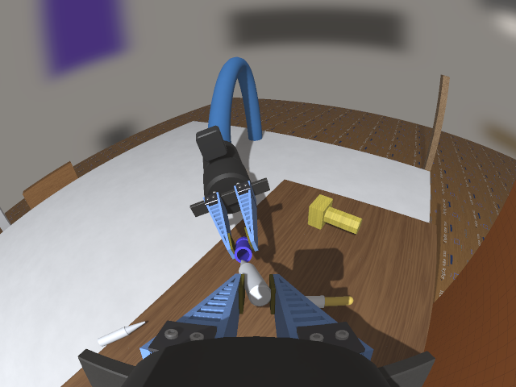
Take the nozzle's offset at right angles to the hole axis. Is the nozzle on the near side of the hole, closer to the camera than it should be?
No
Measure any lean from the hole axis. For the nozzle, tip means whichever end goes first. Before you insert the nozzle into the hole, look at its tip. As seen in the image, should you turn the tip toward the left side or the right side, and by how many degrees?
The right side, 8 degrees
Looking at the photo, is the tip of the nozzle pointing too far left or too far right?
It's pointing too far left.
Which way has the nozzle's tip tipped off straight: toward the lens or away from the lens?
Away from the lens, by 4°.
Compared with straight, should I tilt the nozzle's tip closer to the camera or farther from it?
Closer to the camera.
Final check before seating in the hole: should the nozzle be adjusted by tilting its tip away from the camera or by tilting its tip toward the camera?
It should be adjusted by tilting its tip 4° toward the camera.
